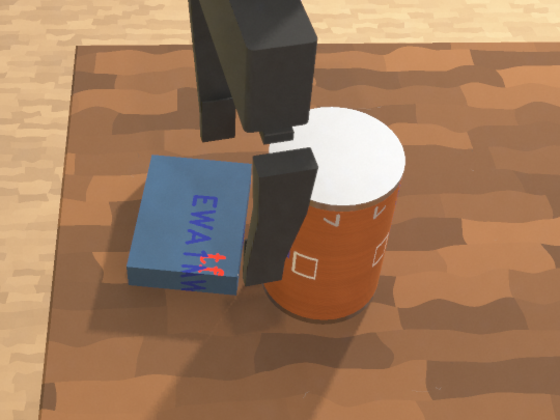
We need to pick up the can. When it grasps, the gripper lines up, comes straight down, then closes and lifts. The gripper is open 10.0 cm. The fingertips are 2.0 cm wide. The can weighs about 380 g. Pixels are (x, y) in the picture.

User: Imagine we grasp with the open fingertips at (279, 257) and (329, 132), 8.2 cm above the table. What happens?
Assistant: It's held firmly, and lifts cleanly.
